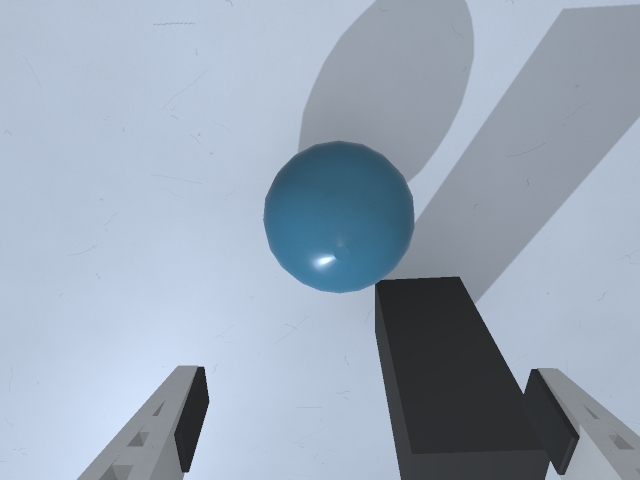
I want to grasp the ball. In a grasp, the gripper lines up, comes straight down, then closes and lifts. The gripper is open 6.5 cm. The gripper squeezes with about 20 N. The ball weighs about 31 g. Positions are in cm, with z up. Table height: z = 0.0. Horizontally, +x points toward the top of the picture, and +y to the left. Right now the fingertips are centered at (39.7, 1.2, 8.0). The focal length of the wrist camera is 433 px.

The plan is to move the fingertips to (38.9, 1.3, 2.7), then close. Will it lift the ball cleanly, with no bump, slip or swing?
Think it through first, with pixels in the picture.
Open fingertips: (245, 280) and (446, 281)
Their height above the table: 2.7 cm
Way in: clear.
The fingers overlap it by 1.3 cm from their tips.
They meet a corner or a slope.
That's too steep for friction to hold.
Answer: No
